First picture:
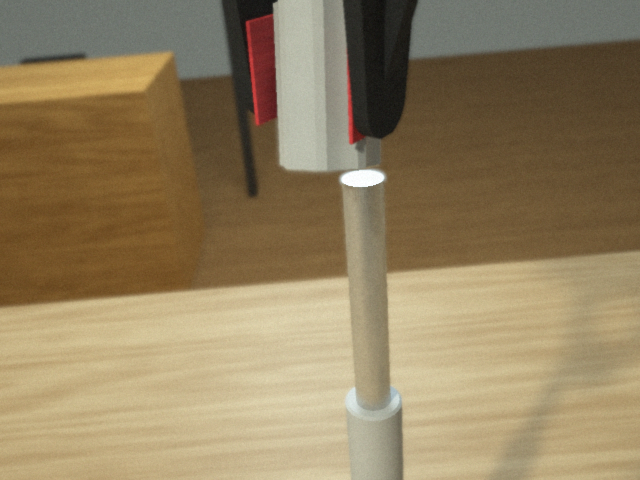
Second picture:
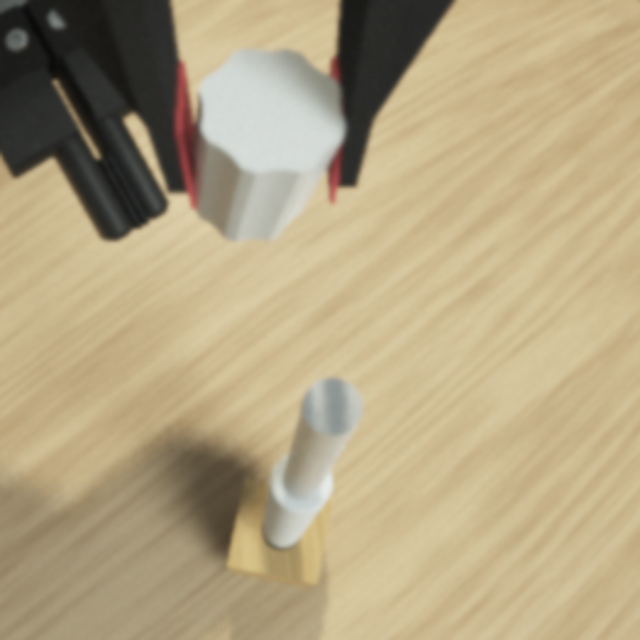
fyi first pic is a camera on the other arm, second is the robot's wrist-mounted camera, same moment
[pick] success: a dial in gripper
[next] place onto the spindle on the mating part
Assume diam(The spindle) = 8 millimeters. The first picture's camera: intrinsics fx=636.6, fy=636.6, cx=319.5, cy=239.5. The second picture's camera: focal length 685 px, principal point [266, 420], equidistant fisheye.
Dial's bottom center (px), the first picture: [330, 165]
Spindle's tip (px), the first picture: [362, 178]
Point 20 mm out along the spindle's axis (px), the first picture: [357, 71]
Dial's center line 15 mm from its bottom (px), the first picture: [327, 56]
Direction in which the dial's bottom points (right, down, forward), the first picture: [0.03, 0.97, 0.24]
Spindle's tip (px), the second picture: [332, 406]
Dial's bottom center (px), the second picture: [247, 190]
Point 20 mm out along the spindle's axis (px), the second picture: [355, 350]
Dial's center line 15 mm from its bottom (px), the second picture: [263, 139]
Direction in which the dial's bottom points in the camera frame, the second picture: [-0.13, 0.04, 0.99]
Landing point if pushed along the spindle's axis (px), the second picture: [247, 242]
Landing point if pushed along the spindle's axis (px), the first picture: [336, 246]

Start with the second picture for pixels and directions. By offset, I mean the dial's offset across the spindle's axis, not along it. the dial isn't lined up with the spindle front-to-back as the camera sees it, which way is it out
back, away from the camera

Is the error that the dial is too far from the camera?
Yes

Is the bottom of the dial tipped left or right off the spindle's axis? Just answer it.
Left

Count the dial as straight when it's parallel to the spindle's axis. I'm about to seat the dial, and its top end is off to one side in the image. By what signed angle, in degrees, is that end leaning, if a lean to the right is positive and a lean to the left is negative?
8°

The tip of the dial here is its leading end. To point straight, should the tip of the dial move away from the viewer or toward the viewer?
toward

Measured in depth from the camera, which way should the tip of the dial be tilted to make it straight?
Toward the camera

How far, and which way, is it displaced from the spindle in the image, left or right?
14.4 mm left

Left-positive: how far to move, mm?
-14.4 mm

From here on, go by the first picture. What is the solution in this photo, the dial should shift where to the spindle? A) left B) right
B
